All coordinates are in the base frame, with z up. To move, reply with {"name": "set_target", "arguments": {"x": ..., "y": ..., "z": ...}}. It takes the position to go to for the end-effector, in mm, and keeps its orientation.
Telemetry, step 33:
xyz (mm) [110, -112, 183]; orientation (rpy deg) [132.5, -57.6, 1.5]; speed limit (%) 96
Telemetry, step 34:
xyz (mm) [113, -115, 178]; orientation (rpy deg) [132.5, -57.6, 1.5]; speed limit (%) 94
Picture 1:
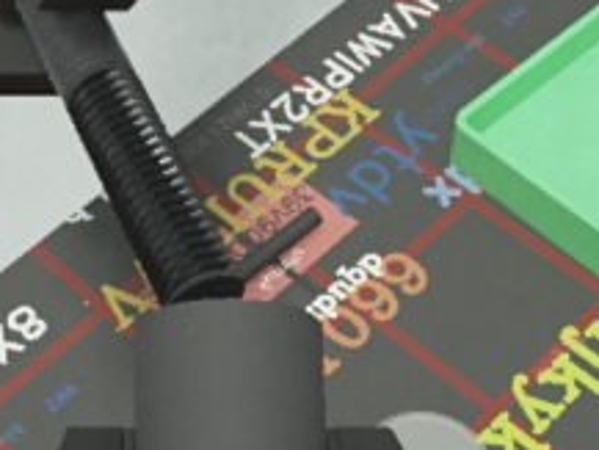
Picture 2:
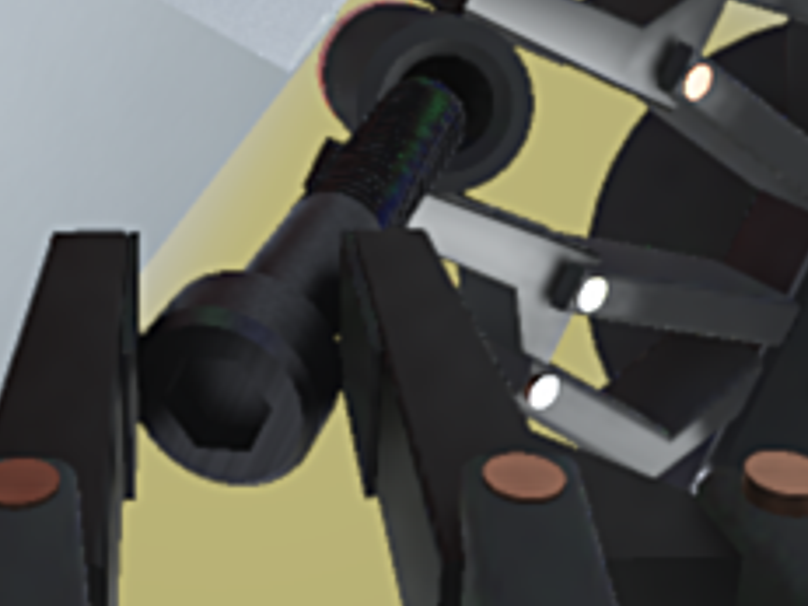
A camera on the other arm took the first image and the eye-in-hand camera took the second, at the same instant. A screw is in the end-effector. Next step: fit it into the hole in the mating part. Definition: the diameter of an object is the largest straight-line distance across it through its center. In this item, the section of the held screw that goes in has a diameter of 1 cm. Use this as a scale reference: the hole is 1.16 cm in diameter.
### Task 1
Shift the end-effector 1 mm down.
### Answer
{"name": "set_target", "arguments": {"x": 113, "y": -115, "z": 177}}
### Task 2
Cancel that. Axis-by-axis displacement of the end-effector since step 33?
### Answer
[3, -3, -5]
